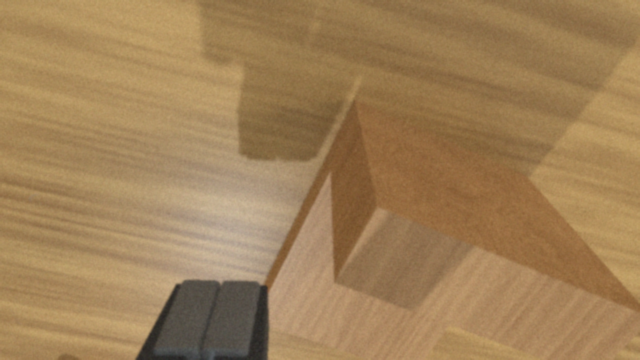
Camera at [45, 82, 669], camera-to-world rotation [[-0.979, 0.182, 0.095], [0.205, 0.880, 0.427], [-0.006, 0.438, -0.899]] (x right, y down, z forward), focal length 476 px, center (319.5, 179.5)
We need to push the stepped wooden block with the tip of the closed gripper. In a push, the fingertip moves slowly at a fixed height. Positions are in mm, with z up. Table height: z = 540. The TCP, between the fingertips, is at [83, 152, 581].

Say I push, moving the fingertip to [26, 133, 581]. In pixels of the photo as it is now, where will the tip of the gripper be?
[461, 195]

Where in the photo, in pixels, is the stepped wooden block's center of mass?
[414, 243]

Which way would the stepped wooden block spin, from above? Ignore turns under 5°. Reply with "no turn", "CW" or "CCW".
CW

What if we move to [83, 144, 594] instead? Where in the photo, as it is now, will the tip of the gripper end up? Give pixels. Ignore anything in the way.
[198, 319]
